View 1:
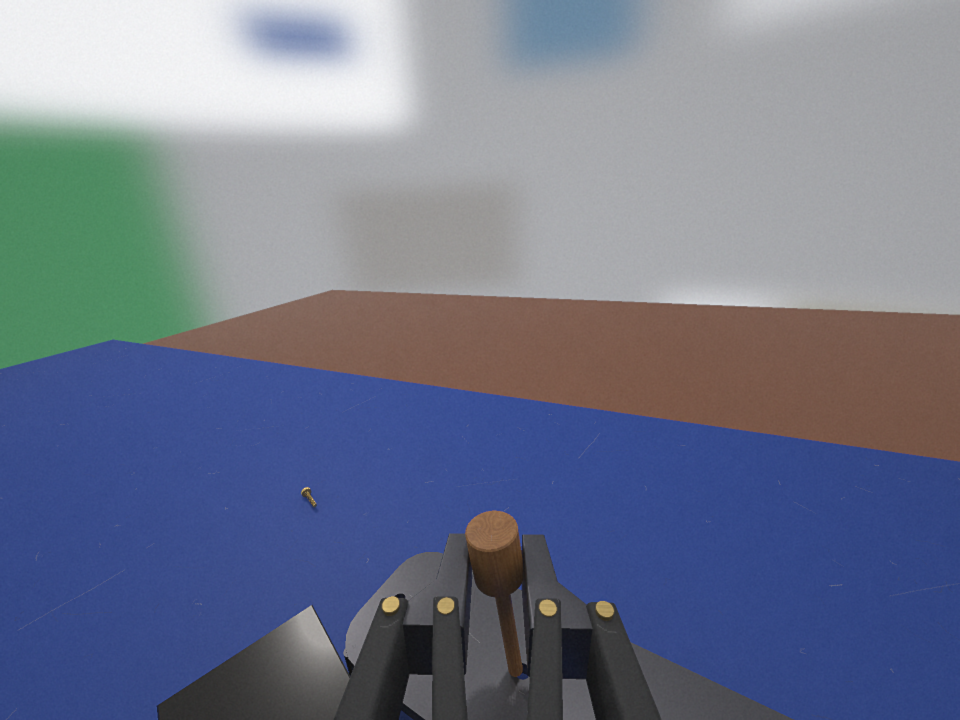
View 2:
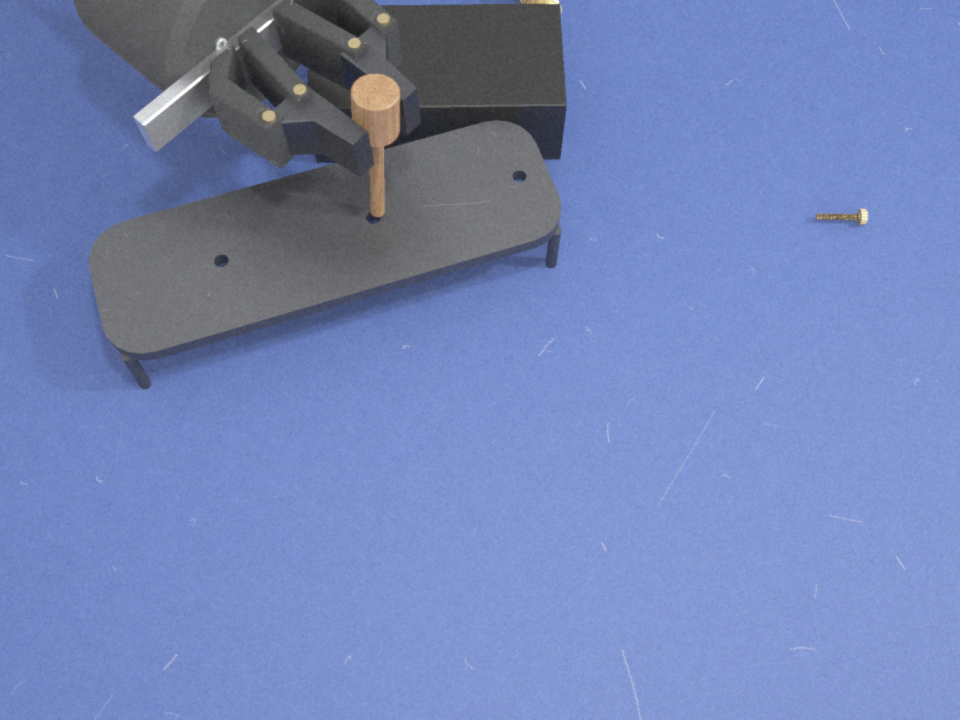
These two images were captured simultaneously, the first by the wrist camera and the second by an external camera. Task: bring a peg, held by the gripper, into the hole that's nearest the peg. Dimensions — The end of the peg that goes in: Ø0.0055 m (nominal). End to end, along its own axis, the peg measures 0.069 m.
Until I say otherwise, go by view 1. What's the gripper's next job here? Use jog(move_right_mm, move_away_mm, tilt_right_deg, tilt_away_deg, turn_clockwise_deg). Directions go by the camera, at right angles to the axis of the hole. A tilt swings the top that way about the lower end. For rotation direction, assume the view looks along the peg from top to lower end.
jog(2.6, 0.1, 5, 0, 0)
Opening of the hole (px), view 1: [522, 671]
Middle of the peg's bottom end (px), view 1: [515, 668]
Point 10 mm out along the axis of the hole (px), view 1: [522, 654]
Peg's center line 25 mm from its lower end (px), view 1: [507, 624]
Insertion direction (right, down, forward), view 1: [0.05, 0.93, 0.36]
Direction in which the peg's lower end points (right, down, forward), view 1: [0.14, 0.92, 0.36]
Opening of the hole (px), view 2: [373, 217]
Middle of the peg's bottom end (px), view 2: [377, 211]
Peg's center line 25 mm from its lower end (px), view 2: [376, 172]
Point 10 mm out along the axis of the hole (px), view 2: [371, 203]
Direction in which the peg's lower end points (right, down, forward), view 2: [-0.07, 0.49, 0.87]
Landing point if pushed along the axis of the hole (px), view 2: [377, 213]
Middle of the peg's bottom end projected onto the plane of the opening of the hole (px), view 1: [515, 671]
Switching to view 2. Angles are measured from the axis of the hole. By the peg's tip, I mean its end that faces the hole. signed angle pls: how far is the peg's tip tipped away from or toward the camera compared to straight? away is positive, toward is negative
-3°
